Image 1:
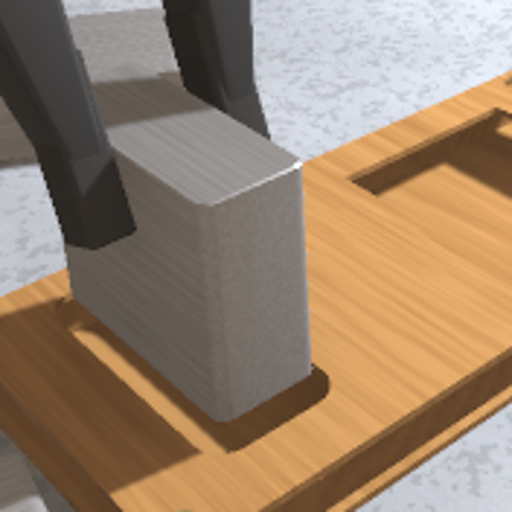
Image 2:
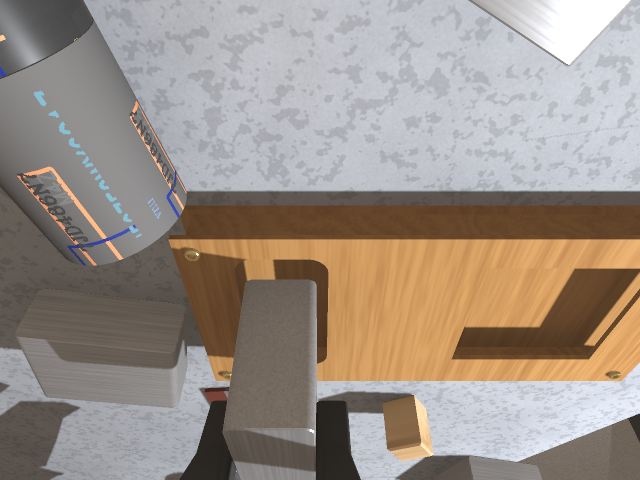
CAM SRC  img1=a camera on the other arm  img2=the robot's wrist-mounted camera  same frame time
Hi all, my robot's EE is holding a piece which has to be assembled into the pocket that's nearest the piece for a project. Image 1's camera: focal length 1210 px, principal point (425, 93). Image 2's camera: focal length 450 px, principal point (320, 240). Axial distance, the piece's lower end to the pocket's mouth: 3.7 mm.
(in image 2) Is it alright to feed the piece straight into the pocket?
Yes. It's lined up and straight, so slide it straight in.
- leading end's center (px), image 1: (186, 330)
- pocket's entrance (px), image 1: (186, 344)
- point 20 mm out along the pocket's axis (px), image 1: (176, 255)
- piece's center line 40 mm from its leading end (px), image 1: (166, 140)
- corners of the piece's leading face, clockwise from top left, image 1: (66, 292), (158, 250), (318, 371), (221, 428)
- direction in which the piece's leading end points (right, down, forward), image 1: [0.00, 0.89, 0.46]
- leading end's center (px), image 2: (285, 329)
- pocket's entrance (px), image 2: (285, 319)
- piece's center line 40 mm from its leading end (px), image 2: (276, 459)
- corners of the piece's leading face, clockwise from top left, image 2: (244, 278), (316, 278), (317, 369), (260, 369)
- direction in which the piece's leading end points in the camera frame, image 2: [0.00, -0.71, 0.71]
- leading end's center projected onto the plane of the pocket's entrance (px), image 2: (285, 320)
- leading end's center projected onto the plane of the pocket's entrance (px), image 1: (188, 346)

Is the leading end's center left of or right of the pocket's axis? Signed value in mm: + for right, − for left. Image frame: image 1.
0
